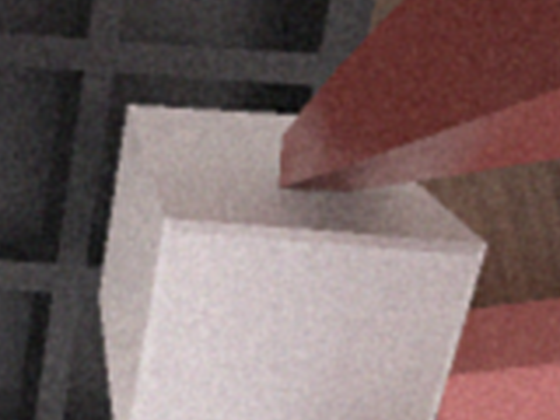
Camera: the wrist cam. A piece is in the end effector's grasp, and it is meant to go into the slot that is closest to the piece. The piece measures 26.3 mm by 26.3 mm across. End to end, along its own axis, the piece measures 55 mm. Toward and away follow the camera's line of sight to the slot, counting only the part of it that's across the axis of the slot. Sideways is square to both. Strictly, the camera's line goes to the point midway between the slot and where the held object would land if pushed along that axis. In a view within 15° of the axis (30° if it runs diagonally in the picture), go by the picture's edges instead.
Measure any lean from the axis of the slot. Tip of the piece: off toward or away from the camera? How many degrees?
Away, 6°

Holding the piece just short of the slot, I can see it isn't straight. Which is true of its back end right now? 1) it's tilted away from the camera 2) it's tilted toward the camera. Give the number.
2

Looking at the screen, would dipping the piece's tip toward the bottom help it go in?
Yes

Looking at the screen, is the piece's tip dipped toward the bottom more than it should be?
No

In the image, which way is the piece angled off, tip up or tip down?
Tip up

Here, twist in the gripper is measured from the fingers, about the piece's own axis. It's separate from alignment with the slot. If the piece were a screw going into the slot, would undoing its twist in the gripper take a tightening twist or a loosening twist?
It would take a loosening twist of 3 degrees.

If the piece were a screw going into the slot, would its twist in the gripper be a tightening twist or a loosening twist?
It would be a tightening twist of 3 degrees.

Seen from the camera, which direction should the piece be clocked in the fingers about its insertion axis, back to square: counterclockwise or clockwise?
counterclockwise

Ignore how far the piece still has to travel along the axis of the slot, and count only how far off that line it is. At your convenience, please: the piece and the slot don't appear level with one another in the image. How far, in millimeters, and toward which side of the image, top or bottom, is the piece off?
Toward the bottom, 3 mm
